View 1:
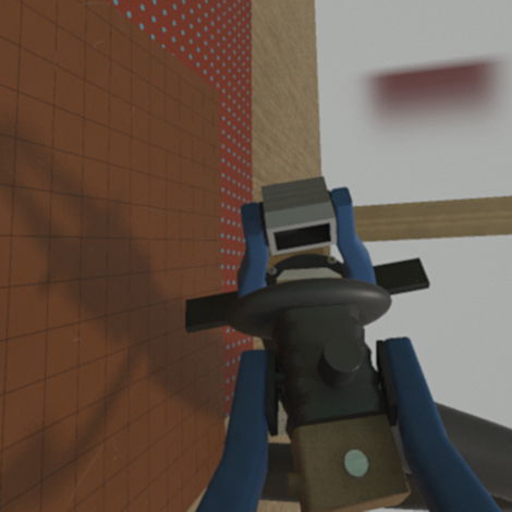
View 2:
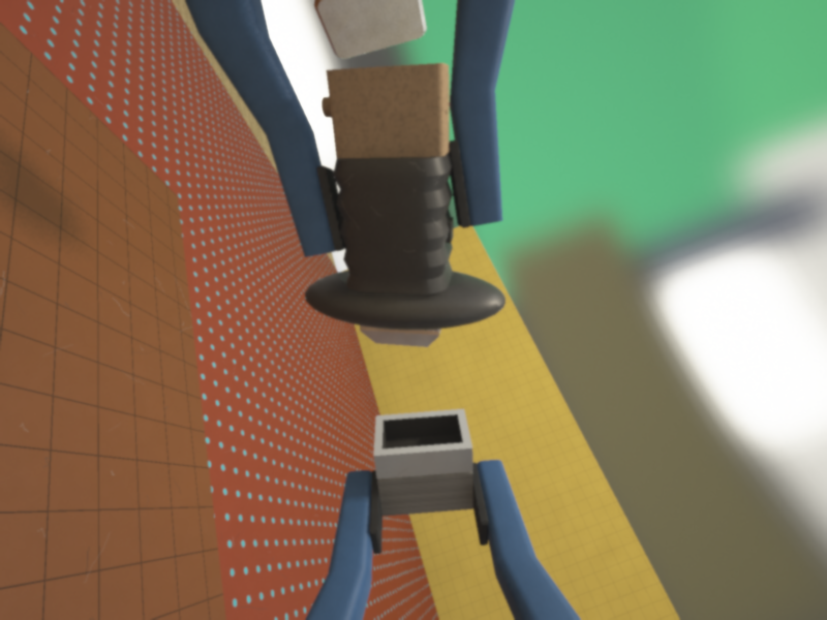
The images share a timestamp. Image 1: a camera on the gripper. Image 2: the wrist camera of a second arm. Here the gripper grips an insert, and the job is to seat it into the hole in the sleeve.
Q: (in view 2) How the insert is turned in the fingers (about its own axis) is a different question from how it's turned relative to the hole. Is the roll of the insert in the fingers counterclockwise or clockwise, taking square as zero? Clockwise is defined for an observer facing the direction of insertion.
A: Clockwise

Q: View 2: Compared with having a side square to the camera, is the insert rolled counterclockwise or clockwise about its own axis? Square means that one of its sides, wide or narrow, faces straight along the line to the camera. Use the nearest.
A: Clockwise

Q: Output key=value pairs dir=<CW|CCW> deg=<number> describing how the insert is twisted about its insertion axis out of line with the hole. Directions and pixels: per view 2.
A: dir=CW deg=13

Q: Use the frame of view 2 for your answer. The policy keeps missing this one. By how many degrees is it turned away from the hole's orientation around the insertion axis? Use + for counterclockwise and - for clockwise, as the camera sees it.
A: -13°

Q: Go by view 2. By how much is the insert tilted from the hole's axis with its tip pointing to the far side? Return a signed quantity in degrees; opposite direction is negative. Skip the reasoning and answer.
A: 0

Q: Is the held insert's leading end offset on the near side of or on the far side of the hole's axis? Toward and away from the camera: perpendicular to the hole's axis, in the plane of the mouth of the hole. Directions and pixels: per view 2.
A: Far side

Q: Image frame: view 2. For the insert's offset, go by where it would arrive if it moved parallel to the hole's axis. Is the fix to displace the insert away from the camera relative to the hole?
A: No
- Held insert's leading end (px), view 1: (304, 275)
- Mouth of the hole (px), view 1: (302, 237)
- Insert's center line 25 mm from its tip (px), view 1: (320, 347)
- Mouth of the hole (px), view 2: (421, 431)
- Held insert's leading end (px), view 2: (404, 338)
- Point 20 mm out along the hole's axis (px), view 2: (416, 370)
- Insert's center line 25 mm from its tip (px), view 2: (399, 249)
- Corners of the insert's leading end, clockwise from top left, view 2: (382, 330), (431, 333), (427, 347), (375, 343)
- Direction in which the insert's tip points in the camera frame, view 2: [0.04, 0.89, 0.45]
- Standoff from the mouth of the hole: 24.0 mm
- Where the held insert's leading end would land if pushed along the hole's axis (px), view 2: (410, 408)
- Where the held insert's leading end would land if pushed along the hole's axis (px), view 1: (293, 221)
